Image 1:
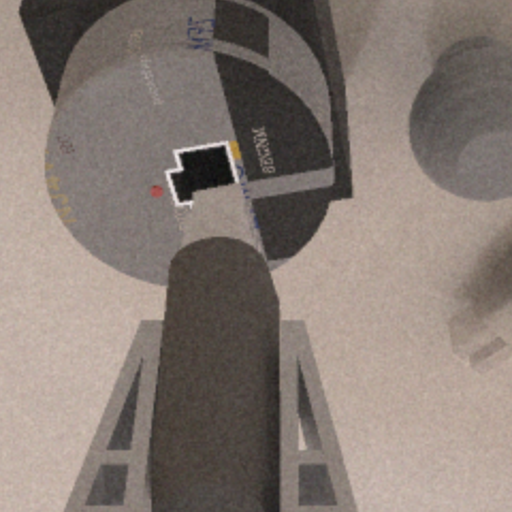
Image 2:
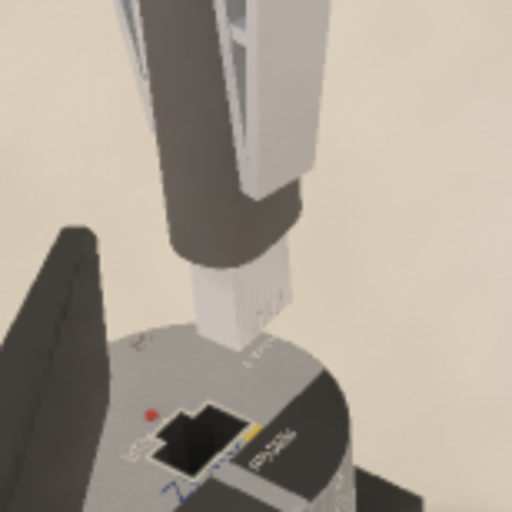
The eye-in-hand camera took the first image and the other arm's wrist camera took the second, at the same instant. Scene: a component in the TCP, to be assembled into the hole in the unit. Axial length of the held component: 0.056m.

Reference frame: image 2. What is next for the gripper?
Move the component 7.7 mm left and 1.3 mm toward the camera. Then guide it straight in.
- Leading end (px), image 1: (227, 219)
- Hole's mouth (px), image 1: (211, 181)
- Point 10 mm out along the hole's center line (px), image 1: (208, 221)
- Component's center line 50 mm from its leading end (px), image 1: (217, 495)
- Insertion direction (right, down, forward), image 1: [0.00, -0.69, 0.72]
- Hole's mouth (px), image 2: (201, 440)
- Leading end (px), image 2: (245, 319)
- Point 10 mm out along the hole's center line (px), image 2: (193, 384)
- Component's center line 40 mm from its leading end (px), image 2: (219, 54)
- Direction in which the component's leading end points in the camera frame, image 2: [0.02, 0.75, 0.66]
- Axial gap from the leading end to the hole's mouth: 18.9 mm
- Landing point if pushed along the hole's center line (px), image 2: (257, 426)
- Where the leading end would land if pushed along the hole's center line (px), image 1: (231, 143)

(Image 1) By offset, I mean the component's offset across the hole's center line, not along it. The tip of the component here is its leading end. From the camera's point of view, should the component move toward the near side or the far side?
Toward the far side.

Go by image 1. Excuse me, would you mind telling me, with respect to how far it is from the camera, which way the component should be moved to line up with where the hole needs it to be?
Farther from the camera

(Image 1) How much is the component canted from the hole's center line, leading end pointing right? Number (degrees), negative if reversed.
0
